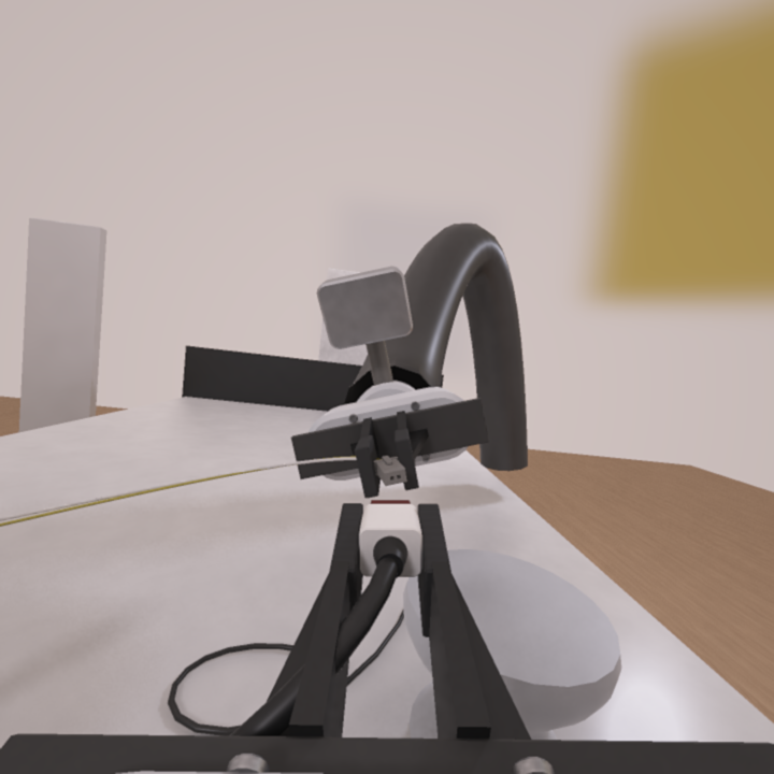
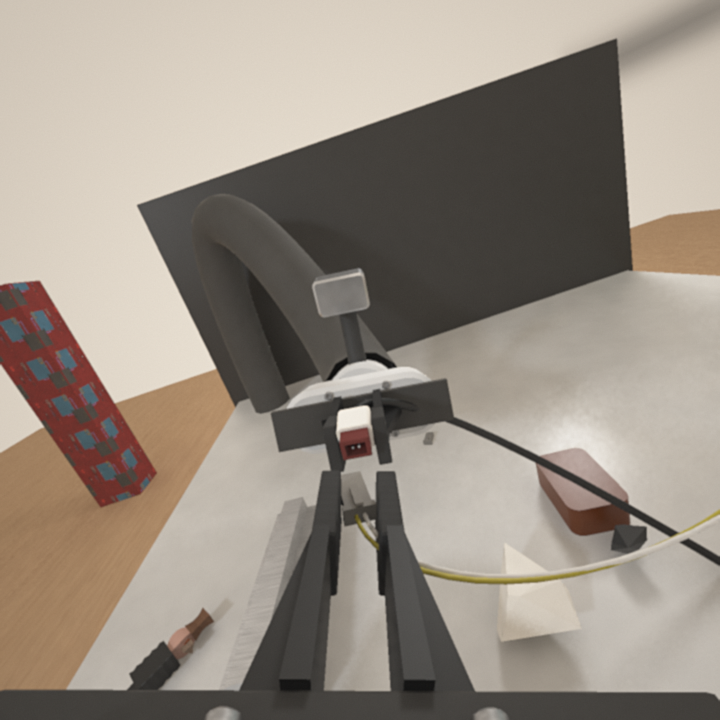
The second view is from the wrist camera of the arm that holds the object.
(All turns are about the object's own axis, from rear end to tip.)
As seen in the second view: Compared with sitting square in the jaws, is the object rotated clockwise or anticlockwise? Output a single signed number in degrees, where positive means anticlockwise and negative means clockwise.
4
